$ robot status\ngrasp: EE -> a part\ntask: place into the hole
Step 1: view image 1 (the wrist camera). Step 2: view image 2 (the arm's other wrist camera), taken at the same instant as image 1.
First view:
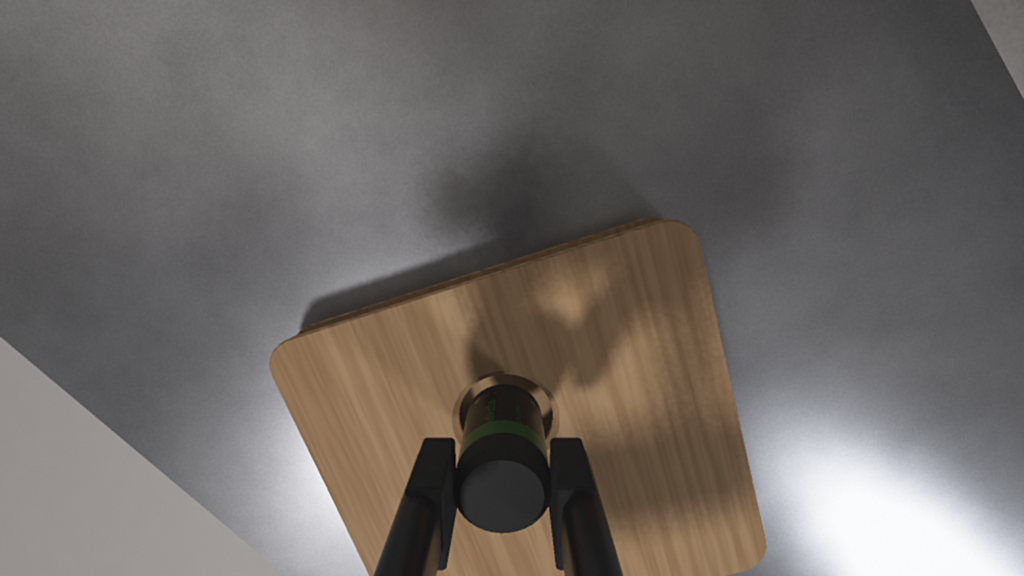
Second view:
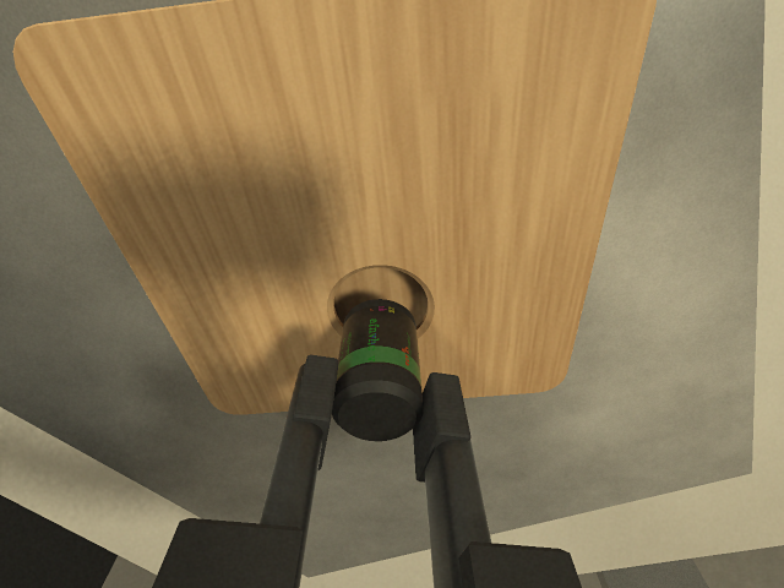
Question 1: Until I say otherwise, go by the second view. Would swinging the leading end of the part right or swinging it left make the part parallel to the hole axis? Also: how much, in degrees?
0 deg

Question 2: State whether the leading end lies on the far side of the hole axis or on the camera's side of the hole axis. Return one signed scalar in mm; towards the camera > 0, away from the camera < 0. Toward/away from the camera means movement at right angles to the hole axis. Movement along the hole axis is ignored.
-4

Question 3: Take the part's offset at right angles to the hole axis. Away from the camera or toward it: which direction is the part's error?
Away from the camera.
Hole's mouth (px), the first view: (505, 420)
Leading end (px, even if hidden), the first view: (504, 415)
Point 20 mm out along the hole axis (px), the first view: (504, 458)
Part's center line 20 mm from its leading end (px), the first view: (503, 452)
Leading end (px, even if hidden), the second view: (379, 324)
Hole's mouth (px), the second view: (380, 311)
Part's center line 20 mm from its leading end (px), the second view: (378, 368)
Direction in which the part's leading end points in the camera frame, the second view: [-0.01, -0.58, 0.82]
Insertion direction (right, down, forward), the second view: [-0.01, -0.58, 0.81]
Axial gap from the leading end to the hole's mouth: 3 mm
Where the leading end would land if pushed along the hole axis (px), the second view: (380, 319)
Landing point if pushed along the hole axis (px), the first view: (504, 411)
